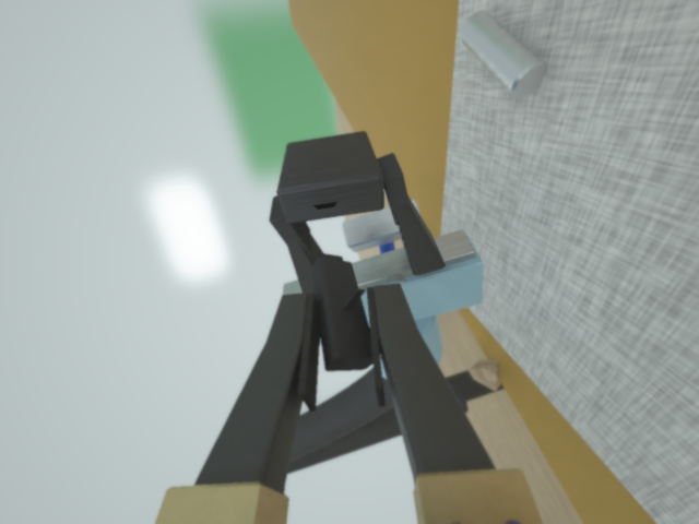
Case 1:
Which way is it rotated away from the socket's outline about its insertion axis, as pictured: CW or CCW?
CW
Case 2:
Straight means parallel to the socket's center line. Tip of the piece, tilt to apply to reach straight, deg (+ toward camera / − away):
-5°
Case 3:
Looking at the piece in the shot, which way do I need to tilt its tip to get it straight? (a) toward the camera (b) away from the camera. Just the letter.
b
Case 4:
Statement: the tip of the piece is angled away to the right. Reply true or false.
false
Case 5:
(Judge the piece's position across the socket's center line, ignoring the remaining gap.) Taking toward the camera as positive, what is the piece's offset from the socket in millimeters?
-4.2 mm
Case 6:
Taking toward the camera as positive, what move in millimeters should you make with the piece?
4.2 mm
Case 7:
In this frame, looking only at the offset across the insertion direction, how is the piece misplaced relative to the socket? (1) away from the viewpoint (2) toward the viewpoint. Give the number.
1
